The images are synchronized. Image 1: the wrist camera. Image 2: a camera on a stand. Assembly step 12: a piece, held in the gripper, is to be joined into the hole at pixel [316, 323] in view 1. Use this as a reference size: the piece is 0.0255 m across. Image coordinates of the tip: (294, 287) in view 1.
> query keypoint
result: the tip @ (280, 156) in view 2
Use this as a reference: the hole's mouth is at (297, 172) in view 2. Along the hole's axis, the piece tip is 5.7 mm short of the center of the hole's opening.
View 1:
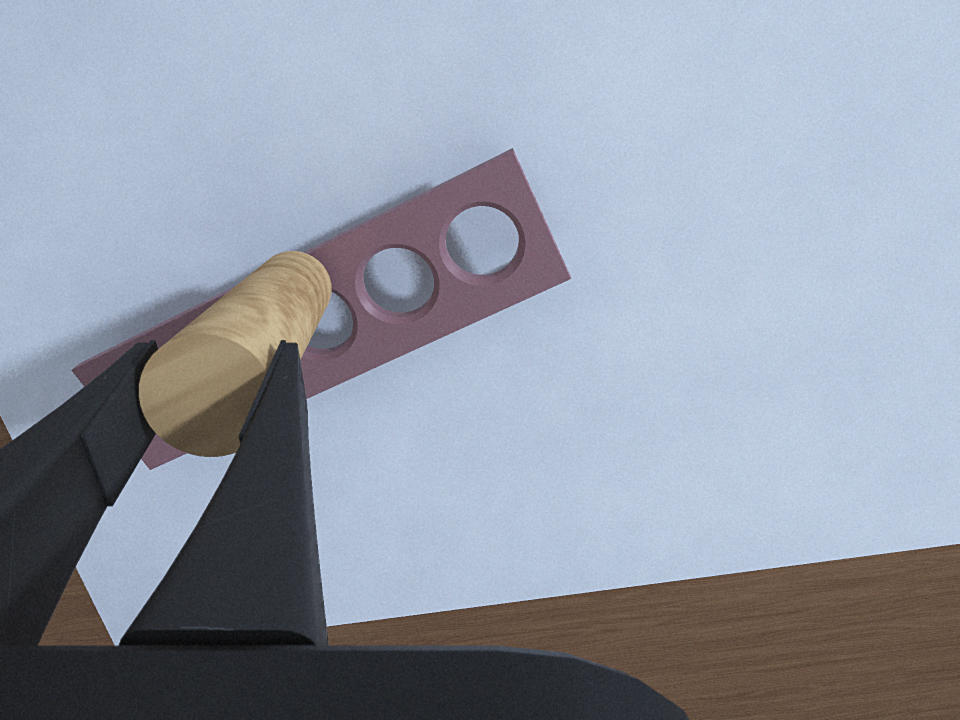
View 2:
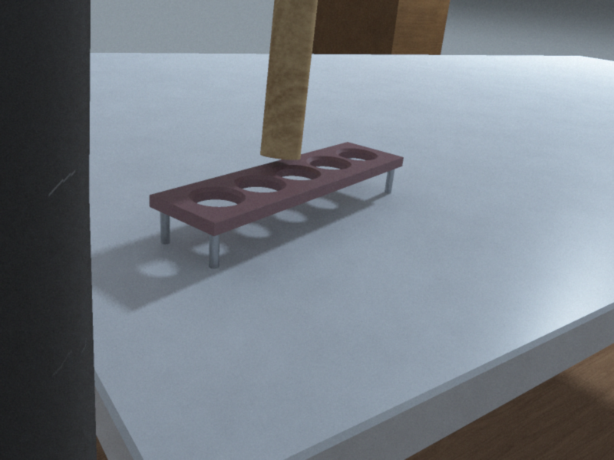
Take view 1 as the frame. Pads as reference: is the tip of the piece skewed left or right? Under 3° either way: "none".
left
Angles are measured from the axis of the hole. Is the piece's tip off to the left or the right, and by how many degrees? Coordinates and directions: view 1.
The left, 6°
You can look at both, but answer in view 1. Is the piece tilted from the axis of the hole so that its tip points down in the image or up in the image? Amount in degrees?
down, 8°
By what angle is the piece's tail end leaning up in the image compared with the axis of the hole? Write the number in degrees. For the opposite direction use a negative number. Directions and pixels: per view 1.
8
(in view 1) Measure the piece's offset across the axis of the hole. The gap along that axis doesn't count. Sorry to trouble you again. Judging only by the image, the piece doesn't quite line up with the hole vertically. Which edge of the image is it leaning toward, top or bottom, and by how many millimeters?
Top, 15 mm
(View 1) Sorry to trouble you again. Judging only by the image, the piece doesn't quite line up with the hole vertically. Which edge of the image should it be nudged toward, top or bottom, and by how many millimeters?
Bottom, 15 mm
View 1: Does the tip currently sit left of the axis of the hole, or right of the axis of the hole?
left
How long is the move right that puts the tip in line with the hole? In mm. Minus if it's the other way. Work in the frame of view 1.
5
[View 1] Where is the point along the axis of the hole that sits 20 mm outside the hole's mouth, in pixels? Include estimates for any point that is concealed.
(304, 344)
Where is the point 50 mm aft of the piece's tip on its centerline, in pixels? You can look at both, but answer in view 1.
(267, 320)
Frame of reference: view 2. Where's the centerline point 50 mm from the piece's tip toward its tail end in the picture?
(288, 74)
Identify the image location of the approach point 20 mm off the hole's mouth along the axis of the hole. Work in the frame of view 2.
(299, 140)
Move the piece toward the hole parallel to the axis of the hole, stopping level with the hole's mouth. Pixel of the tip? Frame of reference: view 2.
(279, 165)
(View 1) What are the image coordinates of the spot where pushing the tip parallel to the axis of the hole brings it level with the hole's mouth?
(298, 282)
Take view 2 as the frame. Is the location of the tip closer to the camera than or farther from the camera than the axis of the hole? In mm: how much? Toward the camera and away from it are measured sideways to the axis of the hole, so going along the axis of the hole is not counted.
farther, 12 mm
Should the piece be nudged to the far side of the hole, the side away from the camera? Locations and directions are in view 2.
No
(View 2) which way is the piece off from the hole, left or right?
left
